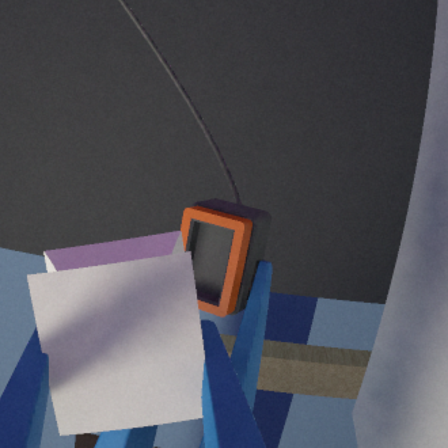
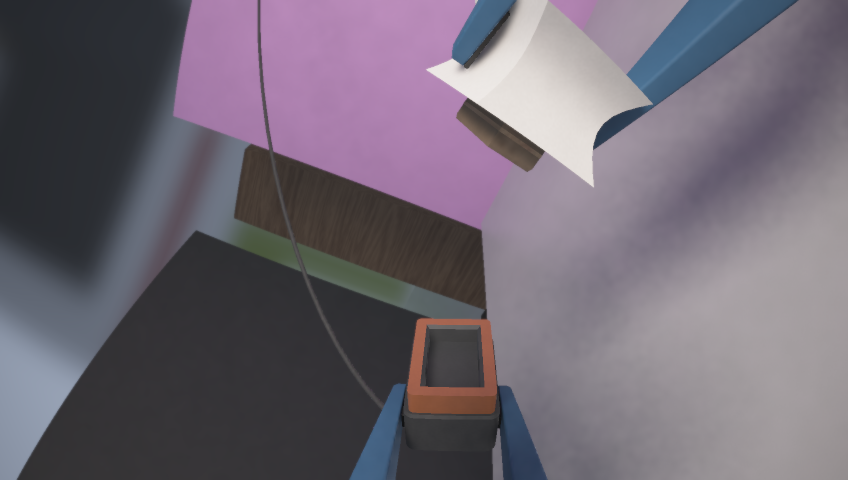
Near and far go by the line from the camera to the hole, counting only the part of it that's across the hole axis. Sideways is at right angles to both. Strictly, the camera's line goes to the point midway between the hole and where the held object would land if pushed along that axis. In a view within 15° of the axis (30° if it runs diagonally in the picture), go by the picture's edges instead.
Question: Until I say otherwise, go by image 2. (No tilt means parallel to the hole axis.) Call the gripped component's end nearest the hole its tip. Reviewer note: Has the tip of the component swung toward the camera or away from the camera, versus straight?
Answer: The tip has swung 6° toward the camera.
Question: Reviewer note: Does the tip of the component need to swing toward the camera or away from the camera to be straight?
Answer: The tip needs to swing 6° away from the camera.
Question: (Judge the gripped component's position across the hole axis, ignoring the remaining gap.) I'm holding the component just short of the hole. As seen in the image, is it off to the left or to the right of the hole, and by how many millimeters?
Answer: To the right, 8 mm
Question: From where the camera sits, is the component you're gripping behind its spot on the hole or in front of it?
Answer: Behind
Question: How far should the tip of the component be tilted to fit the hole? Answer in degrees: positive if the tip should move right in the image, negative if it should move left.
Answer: +33°
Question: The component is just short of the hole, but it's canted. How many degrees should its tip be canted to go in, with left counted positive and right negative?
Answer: -33°
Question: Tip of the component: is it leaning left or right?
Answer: Left.
